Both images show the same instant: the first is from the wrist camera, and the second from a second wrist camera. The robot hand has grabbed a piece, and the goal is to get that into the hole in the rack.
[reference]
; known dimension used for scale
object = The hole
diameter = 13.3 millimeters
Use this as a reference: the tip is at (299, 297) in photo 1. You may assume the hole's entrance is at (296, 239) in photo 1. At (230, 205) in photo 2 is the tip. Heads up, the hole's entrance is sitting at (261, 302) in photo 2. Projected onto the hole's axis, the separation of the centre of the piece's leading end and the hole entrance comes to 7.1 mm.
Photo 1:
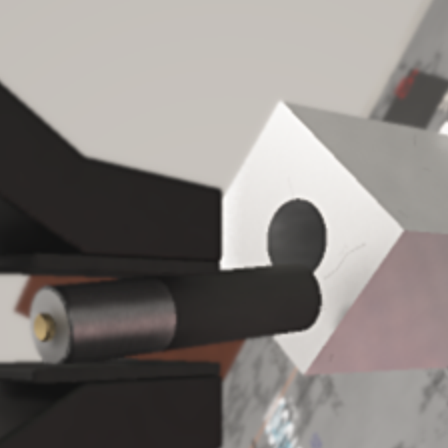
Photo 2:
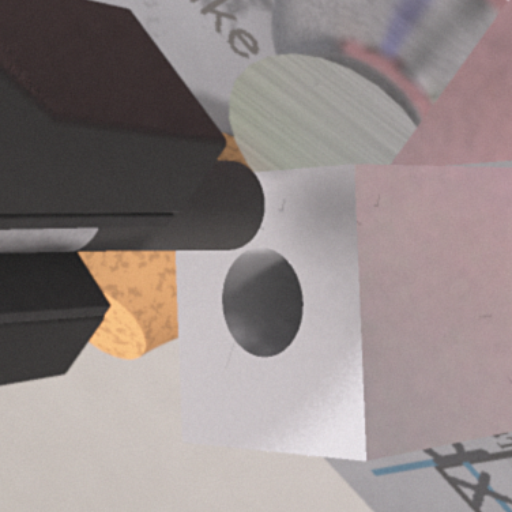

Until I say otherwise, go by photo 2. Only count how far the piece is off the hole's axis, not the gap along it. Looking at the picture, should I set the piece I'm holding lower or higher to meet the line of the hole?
lower
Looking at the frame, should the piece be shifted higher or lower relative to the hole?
Lower
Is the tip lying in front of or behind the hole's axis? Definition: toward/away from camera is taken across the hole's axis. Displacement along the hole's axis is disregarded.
In front
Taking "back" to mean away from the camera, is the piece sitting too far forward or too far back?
too far forward
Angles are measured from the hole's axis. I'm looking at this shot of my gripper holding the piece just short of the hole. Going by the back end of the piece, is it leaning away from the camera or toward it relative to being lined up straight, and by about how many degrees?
Toward the camera, 7°
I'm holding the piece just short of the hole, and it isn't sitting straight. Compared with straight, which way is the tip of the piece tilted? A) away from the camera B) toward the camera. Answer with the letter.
A
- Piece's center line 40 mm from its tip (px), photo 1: (75, 323)
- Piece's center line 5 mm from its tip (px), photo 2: (204, 204)
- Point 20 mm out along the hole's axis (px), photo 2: (140, 311)
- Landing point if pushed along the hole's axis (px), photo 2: (271, 205)
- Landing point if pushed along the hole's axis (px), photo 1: (329, 297)
